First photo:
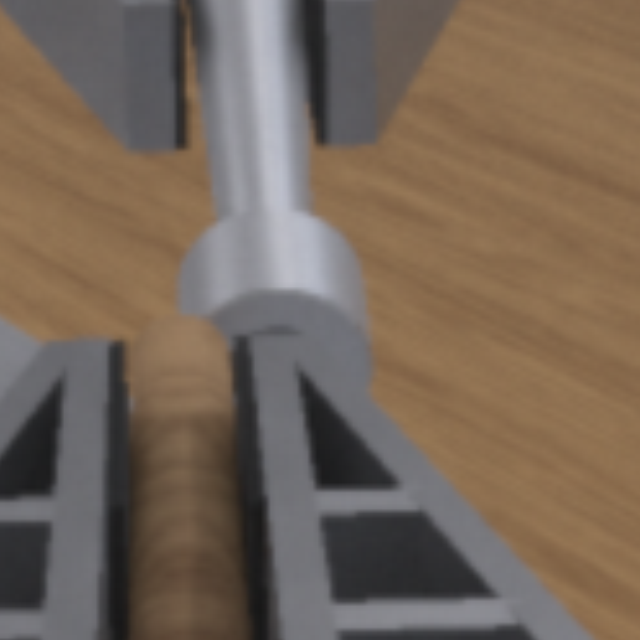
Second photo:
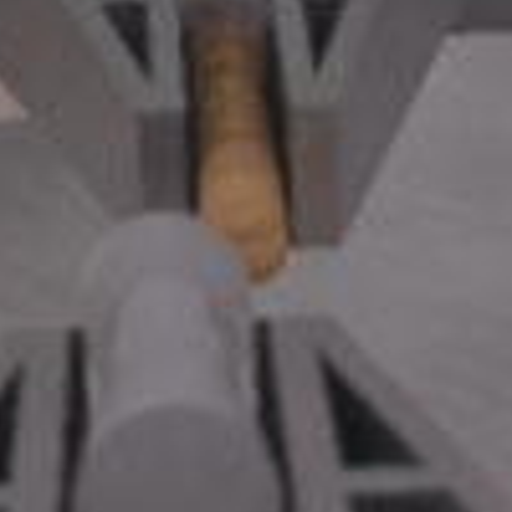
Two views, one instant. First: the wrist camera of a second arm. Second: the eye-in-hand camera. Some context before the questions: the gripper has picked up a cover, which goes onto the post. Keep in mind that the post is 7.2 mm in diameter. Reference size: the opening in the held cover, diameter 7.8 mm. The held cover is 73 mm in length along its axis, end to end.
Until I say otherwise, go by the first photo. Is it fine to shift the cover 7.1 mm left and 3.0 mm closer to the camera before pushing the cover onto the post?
Not yet. Tilt the cover's back end 12.7° farther from the camera, pivoting on its leading end. Then make that move, and guide it straight on.
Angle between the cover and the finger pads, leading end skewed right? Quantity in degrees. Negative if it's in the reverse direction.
0.2
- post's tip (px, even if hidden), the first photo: [180, 351]
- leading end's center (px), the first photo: [277, 370]
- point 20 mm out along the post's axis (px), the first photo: [177, 252]
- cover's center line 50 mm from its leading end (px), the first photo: [248, 38]
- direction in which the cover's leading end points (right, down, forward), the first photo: [0.00, 0.46, -0.89]
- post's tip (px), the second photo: [247, 253]
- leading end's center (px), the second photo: [164, 295]
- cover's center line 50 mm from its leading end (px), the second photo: [172, 423]
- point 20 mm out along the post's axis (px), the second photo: [259, 348]
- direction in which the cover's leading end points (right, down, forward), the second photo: [0.01, -0.04, 1.00]
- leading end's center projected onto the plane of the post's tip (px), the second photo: [164, 286]
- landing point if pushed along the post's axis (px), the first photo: [278, 382]
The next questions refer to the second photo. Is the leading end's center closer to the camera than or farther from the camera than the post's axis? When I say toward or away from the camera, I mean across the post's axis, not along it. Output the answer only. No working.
farther
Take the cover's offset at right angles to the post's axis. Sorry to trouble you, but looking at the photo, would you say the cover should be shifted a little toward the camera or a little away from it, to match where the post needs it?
toward
